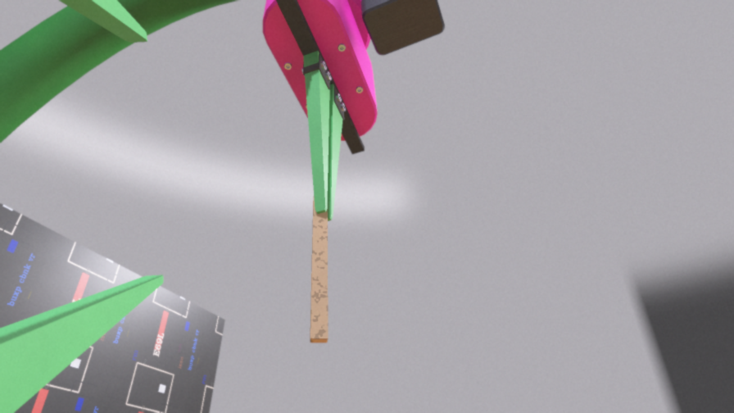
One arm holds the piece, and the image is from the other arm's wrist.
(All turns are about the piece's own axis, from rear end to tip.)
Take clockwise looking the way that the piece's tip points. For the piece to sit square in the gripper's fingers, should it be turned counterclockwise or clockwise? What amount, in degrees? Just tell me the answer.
Clockwise, 27°
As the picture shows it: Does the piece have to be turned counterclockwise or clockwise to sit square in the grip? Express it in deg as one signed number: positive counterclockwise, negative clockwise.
+27
